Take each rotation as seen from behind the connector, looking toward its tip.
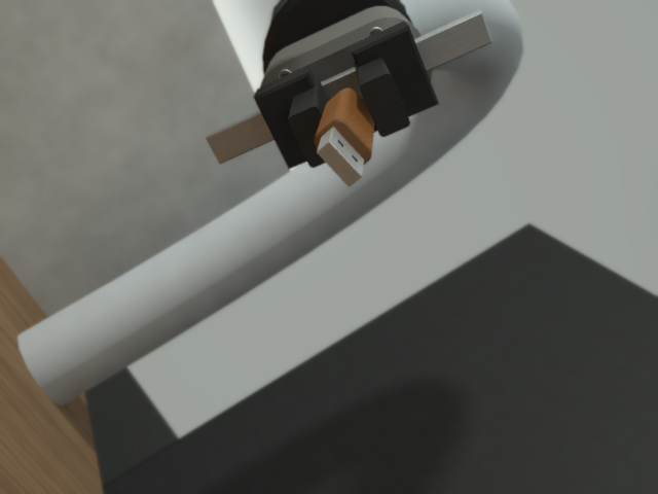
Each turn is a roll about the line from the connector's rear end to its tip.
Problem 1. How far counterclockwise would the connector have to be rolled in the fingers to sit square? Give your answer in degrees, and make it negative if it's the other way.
18.4
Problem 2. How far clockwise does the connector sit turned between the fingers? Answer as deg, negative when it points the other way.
18.4
